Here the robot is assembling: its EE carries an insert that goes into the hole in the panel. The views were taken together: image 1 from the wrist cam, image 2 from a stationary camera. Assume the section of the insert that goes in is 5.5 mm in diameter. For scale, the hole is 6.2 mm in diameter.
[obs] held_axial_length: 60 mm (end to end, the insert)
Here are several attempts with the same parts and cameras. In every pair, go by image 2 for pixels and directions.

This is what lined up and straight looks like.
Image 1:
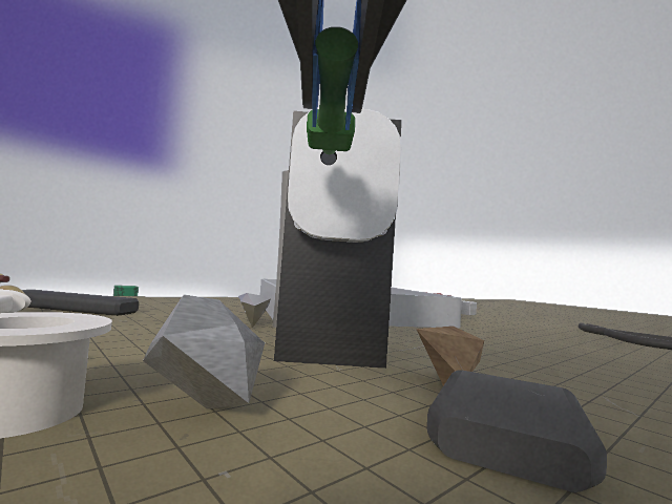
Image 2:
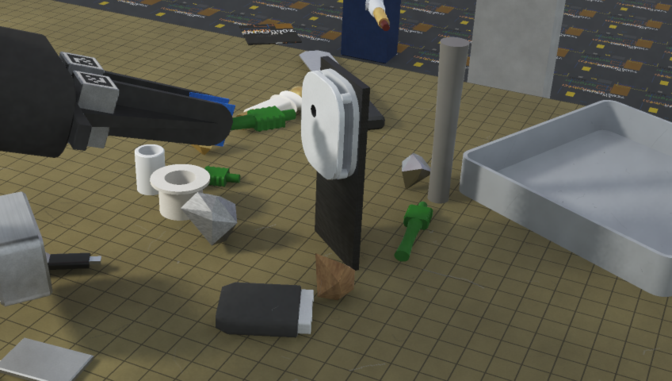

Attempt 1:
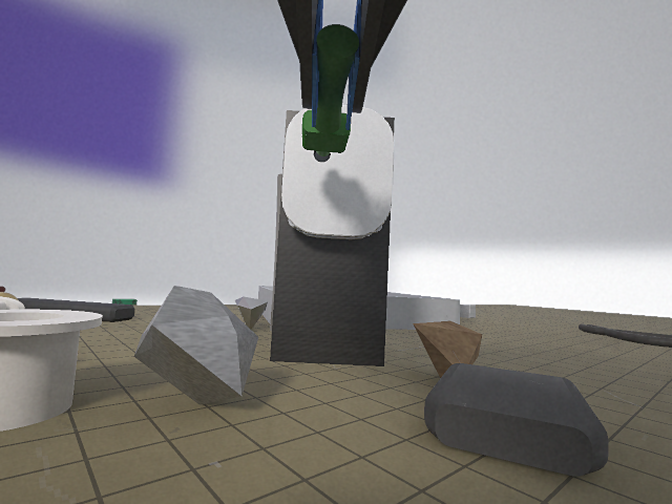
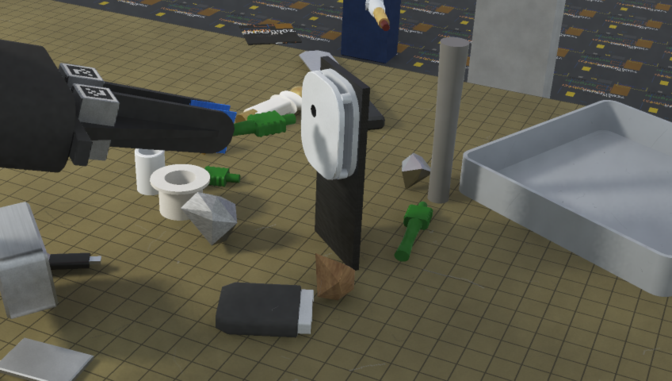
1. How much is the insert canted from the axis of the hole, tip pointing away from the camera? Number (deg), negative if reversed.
2

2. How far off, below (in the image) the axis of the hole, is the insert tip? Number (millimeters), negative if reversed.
2

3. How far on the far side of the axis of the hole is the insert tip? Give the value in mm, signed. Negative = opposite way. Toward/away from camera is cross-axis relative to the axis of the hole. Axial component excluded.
1
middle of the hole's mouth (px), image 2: [313, 110]
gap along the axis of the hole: 11 mm
